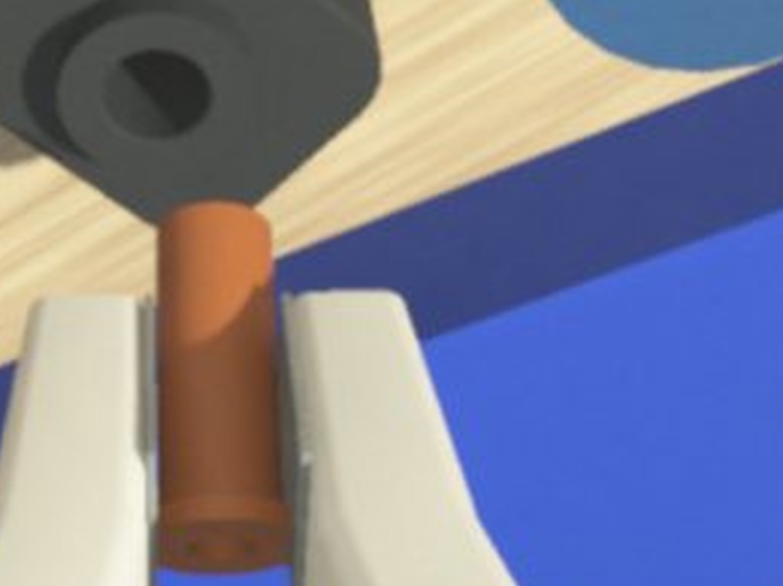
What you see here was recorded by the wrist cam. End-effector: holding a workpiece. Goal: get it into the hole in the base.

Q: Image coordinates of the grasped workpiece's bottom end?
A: [213, 232]

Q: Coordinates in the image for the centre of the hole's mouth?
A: [155, 97]

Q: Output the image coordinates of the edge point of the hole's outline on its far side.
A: [157, 141]

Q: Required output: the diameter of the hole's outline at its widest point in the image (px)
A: 108 px

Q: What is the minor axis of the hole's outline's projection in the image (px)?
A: 89 px

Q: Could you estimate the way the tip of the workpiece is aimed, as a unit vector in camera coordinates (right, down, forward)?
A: [-0.02, -0.90, 0.44]

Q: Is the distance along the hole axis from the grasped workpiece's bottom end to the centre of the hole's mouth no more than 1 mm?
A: no

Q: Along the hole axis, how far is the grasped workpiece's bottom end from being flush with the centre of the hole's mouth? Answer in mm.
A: 21.2 mm

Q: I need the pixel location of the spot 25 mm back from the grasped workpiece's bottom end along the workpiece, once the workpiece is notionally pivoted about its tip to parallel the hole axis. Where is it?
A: [224, 432]

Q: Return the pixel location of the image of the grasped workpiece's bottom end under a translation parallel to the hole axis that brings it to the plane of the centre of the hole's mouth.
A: [206, 95]

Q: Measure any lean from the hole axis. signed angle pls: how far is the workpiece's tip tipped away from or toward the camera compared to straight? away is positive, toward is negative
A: -22°

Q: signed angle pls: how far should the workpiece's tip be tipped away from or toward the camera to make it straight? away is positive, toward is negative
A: +22°

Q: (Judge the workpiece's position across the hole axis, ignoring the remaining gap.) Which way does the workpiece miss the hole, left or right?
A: right
